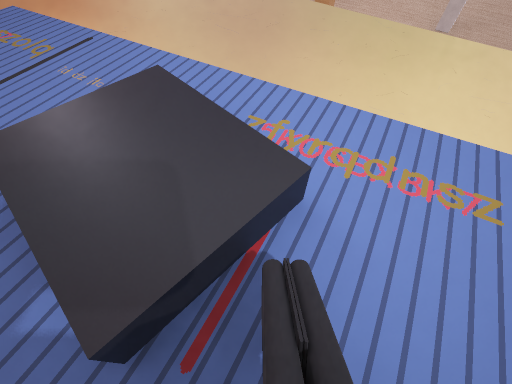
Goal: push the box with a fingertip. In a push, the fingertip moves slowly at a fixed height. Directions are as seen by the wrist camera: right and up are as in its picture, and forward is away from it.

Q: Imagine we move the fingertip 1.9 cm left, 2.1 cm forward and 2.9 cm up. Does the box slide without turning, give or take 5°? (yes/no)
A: no

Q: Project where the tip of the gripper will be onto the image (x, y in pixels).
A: [235, 199]

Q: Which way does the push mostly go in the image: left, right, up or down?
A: up
